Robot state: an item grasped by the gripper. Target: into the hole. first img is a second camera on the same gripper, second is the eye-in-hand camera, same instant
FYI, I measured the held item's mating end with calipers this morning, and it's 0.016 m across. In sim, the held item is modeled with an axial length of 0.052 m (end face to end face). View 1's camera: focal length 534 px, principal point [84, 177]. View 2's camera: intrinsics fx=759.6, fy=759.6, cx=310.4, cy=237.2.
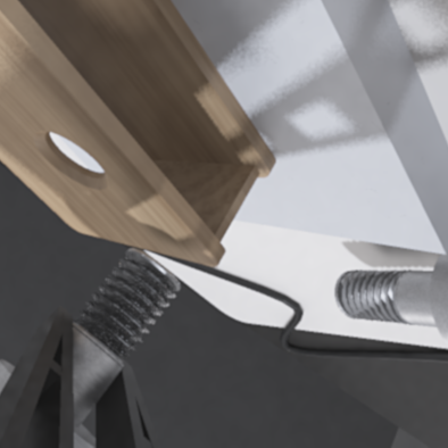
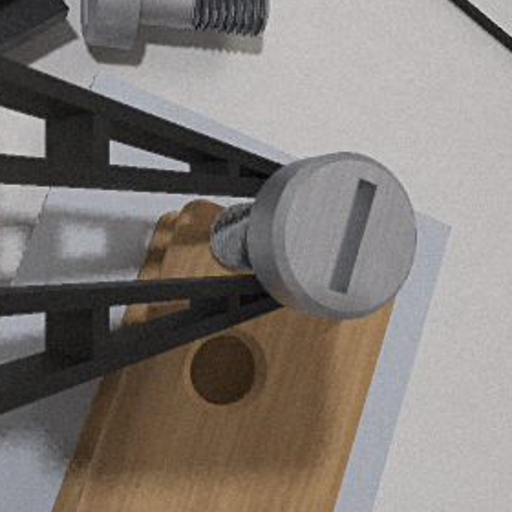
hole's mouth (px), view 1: [70, 161]
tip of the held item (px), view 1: [155, 267]
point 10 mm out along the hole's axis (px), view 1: [46, 194]
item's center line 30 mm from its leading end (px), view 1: [77, 369]
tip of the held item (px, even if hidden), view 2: [239, 236]
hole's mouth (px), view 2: [226, 371]
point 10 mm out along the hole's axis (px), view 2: [239, 374]
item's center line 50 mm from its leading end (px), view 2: [348, 235]
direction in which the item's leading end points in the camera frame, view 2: [-0.47, 0.00, 0.88]
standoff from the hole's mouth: 7.0 mm
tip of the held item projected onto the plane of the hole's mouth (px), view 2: [231, 238]
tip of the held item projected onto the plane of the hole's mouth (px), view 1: [169, 243]

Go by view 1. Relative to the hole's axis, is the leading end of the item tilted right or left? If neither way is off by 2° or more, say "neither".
right

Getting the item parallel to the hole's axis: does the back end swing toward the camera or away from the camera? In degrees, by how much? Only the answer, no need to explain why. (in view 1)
toward, 3.8°

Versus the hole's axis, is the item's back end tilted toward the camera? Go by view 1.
no

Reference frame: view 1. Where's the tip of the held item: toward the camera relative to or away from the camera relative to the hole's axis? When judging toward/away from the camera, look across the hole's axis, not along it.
away

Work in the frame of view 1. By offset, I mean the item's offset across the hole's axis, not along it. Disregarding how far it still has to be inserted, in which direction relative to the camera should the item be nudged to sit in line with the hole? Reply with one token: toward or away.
toward

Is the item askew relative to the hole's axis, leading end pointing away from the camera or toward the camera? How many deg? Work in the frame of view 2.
toward, 5.3°
